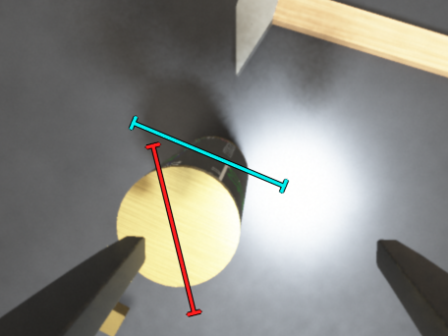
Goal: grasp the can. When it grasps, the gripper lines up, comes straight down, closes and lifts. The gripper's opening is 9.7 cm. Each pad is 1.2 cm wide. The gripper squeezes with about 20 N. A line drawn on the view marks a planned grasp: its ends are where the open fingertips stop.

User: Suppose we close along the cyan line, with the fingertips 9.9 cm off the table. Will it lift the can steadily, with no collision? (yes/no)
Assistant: no
